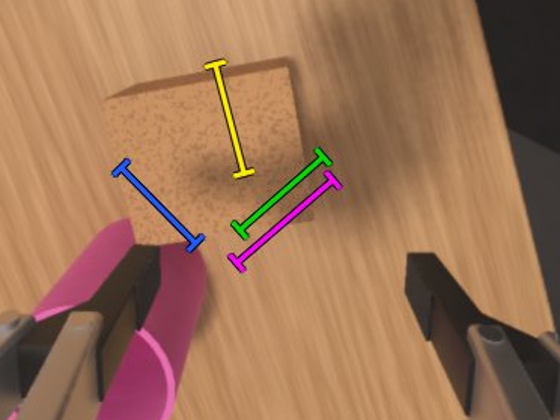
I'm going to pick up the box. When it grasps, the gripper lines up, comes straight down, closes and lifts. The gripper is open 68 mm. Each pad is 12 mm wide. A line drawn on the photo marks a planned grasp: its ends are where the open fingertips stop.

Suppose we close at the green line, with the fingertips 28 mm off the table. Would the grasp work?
No.
